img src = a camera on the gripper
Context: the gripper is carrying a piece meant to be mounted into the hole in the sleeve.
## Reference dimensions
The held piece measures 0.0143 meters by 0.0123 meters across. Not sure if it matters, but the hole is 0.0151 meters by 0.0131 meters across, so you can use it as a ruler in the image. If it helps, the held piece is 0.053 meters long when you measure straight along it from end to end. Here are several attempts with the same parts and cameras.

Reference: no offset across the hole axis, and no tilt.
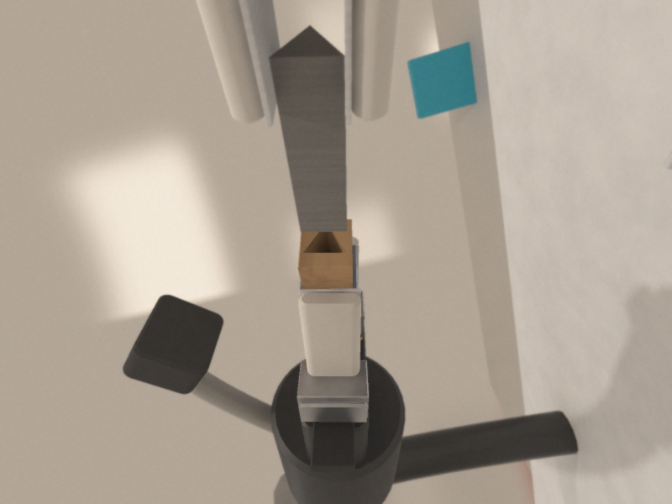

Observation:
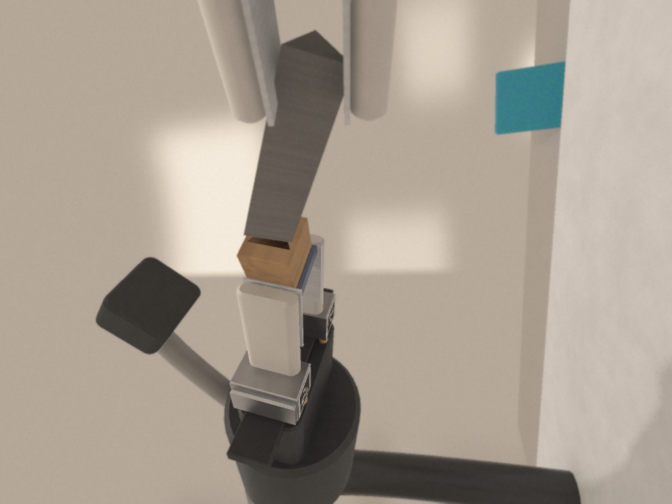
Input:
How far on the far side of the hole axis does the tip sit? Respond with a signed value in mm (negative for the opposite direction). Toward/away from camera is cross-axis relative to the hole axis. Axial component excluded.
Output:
-5
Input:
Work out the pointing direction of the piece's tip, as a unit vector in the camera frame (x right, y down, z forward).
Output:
[-0.31, 0.62, 0.72]

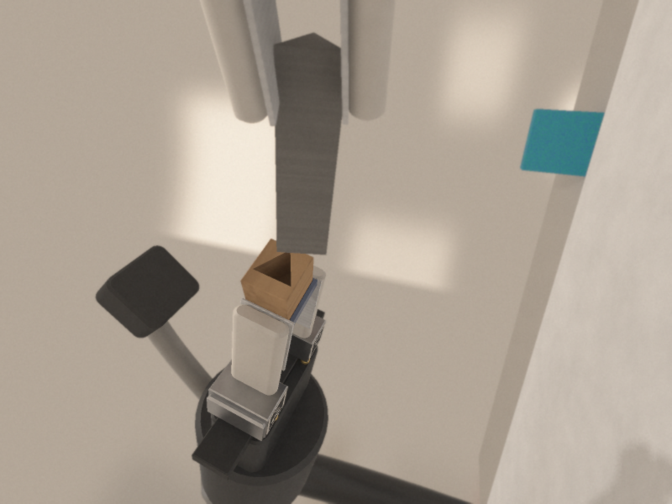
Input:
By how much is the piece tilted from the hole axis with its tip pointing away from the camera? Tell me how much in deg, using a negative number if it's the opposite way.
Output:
-13
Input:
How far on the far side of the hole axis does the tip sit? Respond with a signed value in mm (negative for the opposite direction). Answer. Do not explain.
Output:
-5
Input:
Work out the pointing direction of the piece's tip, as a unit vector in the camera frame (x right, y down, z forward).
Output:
[-0.10, 0.72, 0.68]

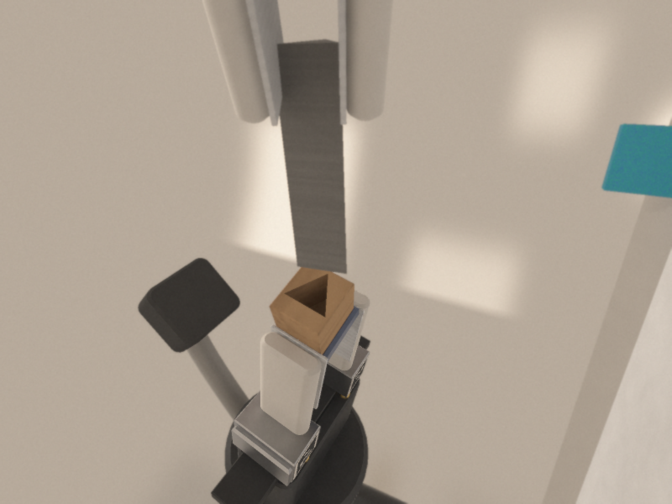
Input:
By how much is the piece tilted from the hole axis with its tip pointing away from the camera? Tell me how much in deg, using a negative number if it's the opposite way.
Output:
-21
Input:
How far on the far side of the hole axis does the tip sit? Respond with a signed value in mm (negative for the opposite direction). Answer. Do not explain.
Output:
3
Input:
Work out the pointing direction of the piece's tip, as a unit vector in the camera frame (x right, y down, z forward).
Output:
[0.04, 0.84, 0.55]
